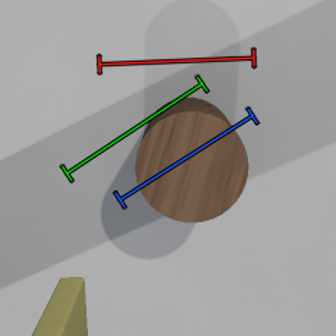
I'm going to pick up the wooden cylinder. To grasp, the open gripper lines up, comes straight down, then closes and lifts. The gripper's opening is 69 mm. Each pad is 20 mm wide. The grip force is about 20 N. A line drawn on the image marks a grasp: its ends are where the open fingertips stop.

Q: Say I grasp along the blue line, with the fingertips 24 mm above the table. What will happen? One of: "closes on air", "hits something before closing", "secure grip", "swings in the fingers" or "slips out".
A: secure grip
